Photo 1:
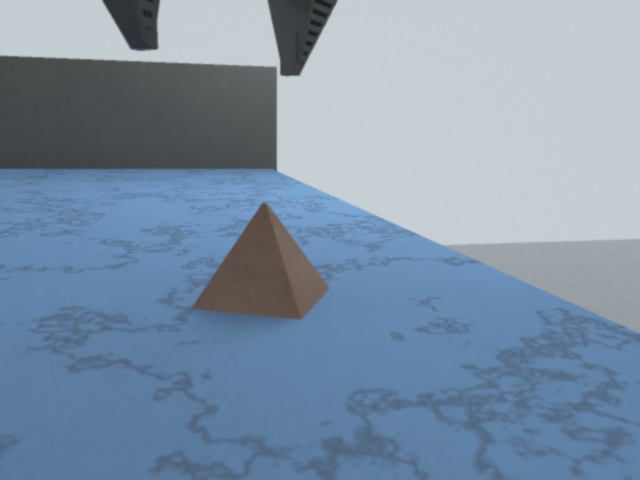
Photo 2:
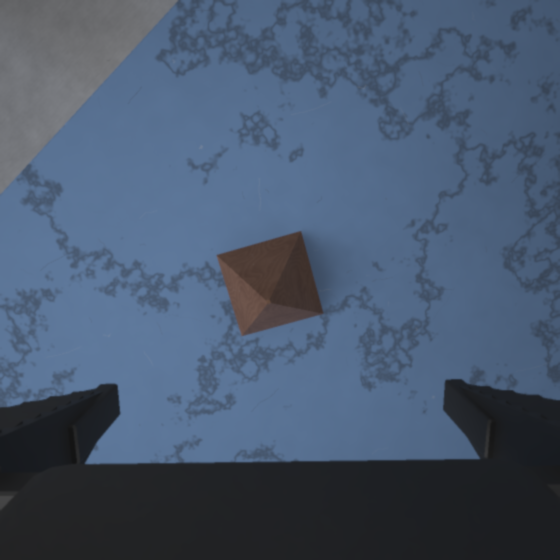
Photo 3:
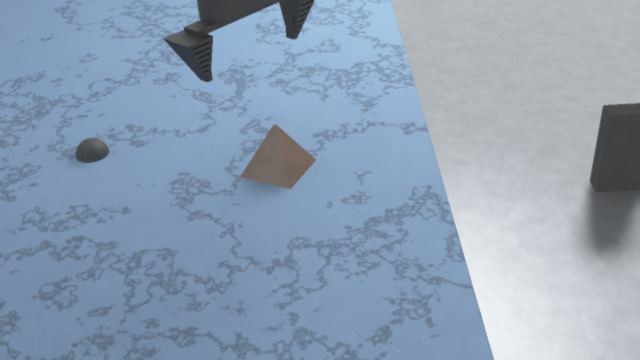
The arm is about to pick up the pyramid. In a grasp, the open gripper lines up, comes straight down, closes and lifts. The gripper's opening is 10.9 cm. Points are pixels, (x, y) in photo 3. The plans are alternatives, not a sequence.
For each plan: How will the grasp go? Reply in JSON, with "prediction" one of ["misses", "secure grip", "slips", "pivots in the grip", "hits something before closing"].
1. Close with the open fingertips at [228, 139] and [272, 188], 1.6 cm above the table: {"prediction": "slips"}
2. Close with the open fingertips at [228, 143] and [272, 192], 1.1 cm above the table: {"prediction": "slips"}
